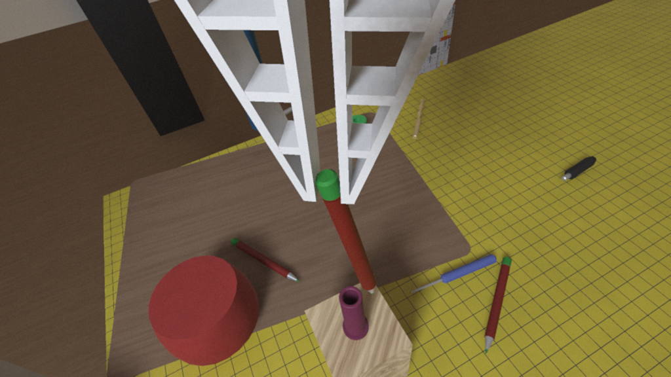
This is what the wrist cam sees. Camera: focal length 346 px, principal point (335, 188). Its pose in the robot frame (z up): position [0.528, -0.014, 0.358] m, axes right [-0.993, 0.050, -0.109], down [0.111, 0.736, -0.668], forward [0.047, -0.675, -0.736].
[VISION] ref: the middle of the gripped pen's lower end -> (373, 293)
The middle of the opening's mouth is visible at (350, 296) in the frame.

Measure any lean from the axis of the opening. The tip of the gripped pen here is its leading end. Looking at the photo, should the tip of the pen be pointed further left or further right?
It should be pointed further left.
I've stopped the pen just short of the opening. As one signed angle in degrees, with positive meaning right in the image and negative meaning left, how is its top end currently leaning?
-8°
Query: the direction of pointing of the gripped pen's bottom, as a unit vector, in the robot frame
[-0.14, -0.01, -0.99]
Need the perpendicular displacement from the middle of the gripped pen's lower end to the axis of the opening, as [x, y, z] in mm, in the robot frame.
[12.8, -6.1, 0.0]
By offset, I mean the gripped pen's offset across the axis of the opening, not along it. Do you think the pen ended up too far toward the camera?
Yes
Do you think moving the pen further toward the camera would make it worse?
Yes
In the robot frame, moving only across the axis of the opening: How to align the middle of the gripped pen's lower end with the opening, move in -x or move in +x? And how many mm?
+x, 13 mm
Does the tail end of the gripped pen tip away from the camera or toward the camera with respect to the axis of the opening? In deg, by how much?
0 degrees
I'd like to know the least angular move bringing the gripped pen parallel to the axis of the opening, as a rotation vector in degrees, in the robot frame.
[1, -8, 0]
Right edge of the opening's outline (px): (358, 295)
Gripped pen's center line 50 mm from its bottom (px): (353, 245)
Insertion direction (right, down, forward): [0.11, 0.67, 0.74]
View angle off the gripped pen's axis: 25 degrees
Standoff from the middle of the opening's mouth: 14 mm
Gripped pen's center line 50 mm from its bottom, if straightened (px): (369, 242)
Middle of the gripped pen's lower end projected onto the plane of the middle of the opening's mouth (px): (373, 304)
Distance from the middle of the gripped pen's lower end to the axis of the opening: 14 mm
